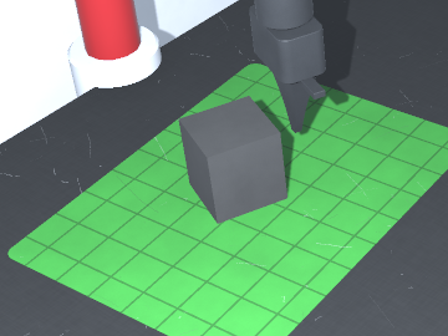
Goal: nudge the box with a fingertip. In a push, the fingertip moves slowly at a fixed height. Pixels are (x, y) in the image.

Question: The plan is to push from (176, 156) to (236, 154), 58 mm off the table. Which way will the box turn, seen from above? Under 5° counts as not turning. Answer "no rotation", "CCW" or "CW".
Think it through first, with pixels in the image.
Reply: In the image, it goes mostly right.
The center of mass is at (233, 159). Projected to the push's height, it's at (230, 136).
The push's line passes below the center of mass.
Pushing right, below the center of mass, turns it counterclockwise.
Answer: CCW
